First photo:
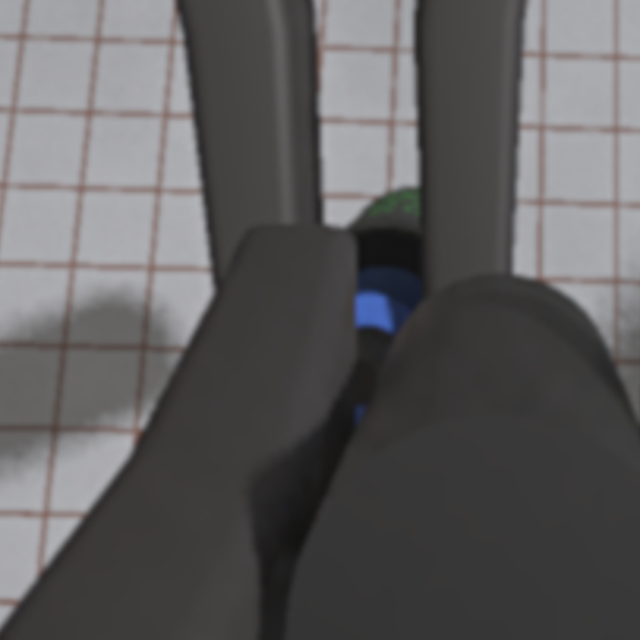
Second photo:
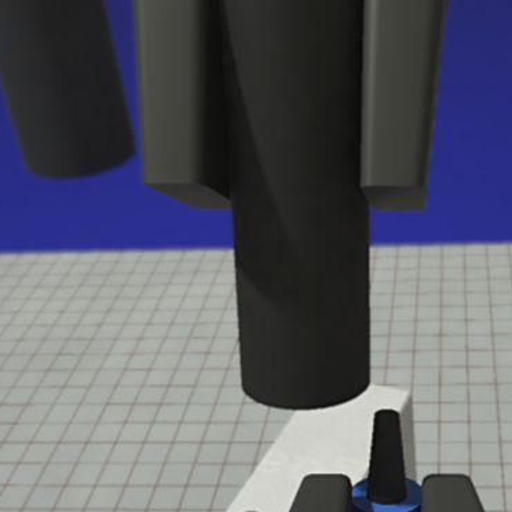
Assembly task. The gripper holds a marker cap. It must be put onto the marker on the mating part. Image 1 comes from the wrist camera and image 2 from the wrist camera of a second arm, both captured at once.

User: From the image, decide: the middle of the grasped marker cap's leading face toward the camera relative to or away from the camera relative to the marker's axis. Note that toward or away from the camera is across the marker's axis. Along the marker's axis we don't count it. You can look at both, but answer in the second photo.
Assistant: Away
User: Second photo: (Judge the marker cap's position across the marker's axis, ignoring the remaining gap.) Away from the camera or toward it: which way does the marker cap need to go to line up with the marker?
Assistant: toward
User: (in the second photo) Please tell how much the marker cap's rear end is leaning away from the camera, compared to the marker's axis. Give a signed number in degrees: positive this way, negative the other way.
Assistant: 0
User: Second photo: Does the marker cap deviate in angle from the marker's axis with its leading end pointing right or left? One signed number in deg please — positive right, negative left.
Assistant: 0
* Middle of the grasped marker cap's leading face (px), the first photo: [499, 393]
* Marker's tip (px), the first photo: [357, 383]
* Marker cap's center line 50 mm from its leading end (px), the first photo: [497, 581]
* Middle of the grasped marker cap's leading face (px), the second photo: [306, 383]
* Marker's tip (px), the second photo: [386, 414]
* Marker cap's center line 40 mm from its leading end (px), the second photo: [295, 39]
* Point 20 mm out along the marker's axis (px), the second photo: [386, 255]
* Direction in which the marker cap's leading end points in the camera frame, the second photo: [0.00, 0.95, 0.30]
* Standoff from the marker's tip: 3.9 mm
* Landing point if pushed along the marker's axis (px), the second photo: [307, 412]
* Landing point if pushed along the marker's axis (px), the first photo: [499, 384]
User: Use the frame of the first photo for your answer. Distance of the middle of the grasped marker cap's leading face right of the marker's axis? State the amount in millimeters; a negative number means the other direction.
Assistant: 9.7
